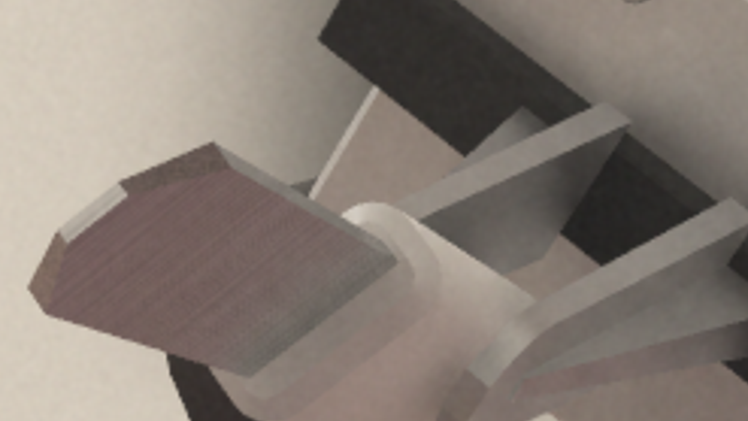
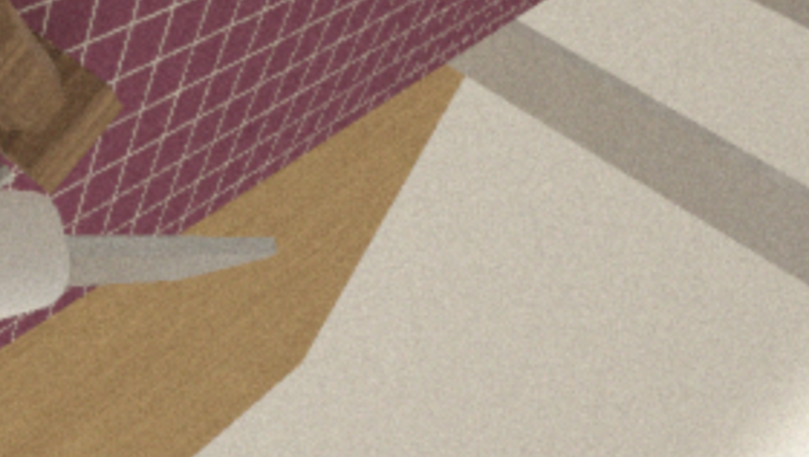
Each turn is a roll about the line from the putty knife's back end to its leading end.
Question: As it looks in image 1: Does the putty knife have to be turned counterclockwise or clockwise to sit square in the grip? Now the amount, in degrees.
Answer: 13 deg counterclockwise
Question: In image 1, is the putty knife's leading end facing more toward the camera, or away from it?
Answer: toward
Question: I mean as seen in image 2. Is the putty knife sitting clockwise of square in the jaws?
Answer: no
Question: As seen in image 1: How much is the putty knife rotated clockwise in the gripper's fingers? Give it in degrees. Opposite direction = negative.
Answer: 13
